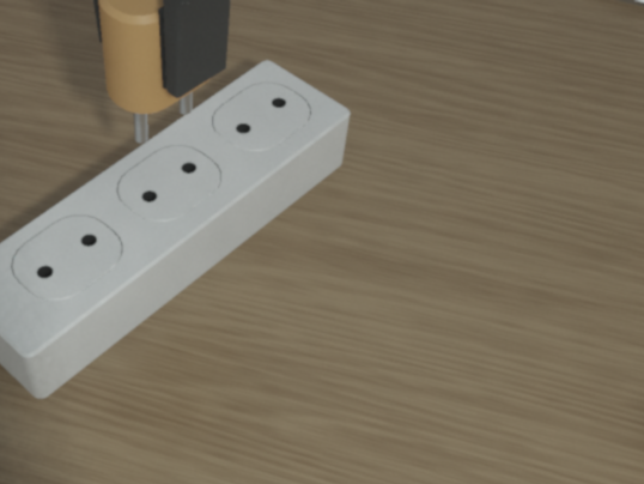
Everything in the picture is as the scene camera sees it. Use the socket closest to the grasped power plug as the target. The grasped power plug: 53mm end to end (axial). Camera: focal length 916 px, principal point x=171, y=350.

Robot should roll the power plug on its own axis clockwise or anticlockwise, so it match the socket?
anticlockwise
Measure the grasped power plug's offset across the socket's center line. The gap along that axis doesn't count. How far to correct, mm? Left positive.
-0.9 mm
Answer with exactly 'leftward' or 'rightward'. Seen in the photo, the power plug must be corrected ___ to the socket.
rightward
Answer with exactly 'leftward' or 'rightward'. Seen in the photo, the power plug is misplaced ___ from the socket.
leftward
